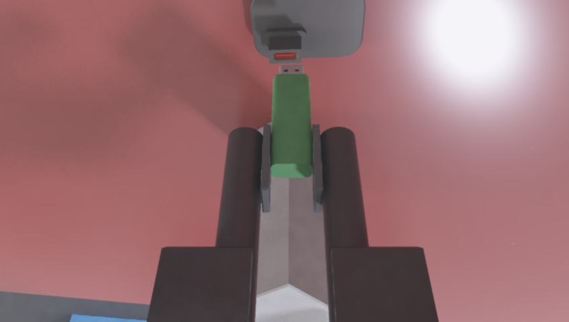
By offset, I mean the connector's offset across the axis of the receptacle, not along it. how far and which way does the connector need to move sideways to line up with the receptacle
2.2 mm left
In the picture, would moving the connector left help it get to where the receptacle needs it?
Yes
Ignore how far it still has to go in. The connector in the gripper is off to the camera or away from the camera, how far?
To the camera, 1.8 mm.
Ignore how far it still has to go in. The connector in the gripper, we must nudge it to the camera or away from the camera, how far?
Away from the camera, 1.8 mm.
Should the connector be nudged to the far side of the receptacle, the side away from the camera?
Yes
